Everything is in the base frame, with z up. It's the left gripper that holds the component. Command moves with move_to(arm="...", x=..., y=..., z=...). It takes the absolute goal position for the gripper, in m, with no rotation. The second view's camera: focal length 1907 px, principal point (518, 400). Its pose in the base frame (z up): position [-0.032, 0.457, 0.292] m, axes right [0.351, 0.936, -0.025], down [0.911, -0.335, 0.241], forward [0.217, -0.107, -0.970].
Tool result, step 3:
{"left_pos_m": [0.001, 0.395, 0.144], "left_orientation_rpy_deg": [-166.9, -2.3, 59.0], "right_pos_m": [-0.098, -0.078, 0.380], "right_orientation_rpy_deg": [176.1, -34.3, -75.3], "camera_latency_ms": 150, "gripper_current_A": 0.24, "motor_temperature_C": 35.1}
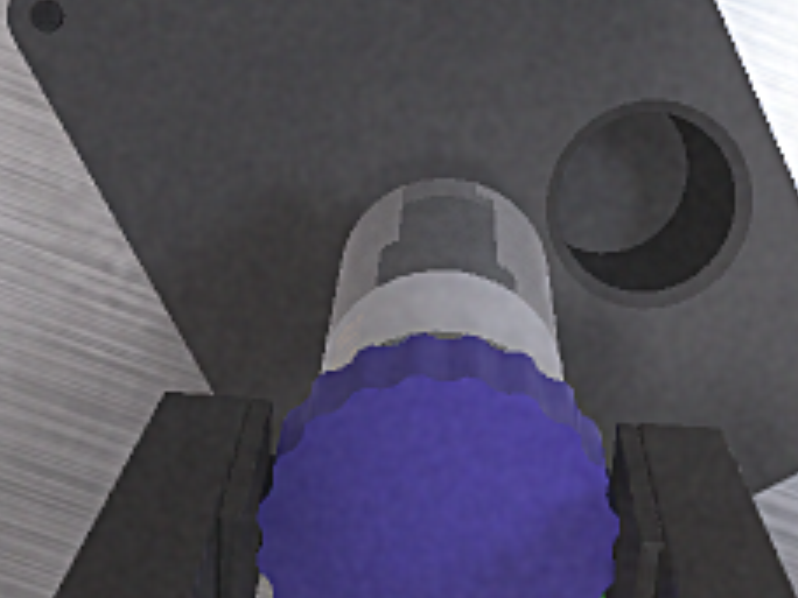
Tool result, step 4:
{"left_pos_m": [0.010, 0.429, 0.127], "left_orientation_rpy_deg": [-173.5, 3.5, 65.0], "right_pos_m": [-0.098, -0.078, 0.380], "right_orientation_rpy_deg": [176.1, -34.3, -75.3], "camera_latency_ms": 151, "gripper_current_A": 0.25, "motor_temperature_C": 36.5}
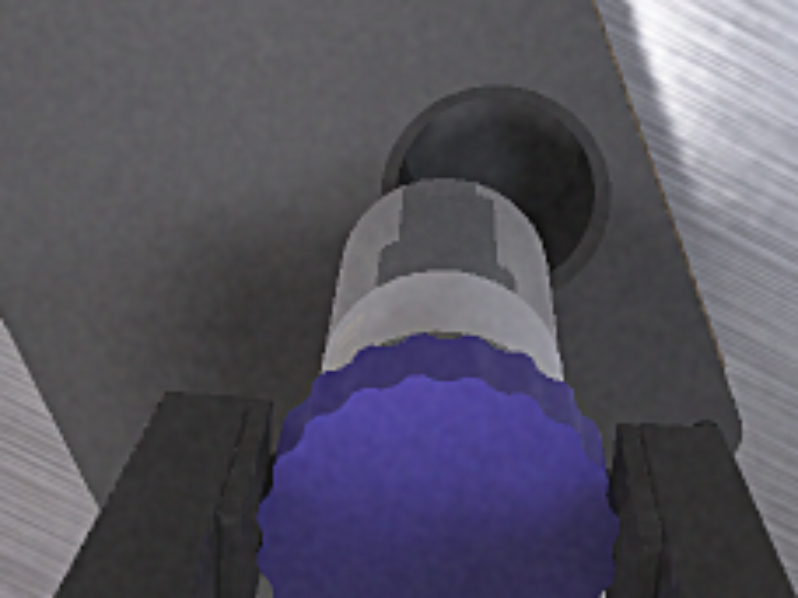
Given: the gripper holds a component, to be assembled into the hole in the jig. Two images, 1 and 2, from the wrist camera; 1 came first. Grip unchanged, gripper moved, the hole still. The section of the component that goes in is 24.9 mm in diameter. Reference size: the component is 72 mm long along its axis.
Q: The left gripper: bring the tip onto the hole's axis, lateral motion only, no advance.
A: move_to(arm="left", x=0.010, y=0.436, z=0.127)
